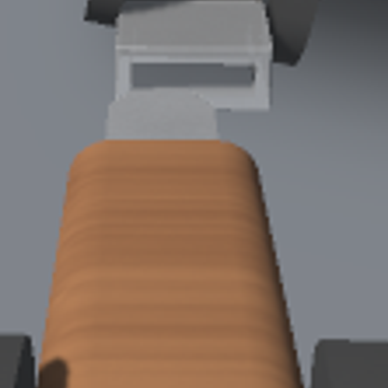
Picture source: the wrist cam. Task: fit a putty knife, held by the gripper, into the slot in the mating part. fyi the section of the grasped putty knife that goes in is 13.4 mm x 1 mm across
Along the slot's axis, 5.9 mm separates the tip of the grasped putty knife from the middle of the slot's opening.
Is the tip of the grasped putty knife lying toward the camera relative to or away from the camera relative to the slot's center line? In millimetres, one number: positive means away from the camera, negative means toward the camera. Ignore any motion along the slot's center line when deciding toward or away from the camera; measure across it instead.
0
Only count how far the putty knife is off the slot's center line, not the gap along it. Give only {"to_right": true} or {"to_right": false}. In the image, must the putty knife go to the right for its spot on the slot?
{"to_right": true}
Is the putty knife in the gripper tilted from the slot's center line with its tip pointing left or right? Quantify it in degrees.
left, 1 degree
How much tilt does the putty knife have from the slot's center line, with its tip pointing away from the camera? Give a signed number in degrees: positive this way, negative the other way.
2
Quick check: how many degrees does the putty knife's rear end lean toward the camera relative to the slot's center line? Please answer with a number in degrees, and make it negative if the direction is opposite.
2
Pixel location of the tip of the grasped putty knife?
(160, 91)
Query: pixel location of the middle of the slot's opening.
(193, 79)
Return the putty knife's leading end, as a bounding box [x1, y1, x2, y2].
[133, 89, 187, 93]
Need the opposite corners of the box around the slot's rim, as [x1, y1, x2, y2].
[130, 62, 256, 96]
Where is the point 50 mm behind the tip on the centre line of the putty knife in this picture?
(164, 230)
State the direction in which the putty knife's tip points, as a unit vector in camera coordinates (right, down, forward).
[-0.01, -0.30, 0.95]
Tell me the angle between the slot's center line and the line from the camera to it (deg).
18 degrees
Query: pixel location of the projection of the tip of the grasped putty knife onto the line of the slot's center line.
(194, 93)
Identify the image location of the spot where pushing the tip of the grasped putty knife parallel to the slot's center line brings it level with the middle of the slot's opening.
(160, 77)
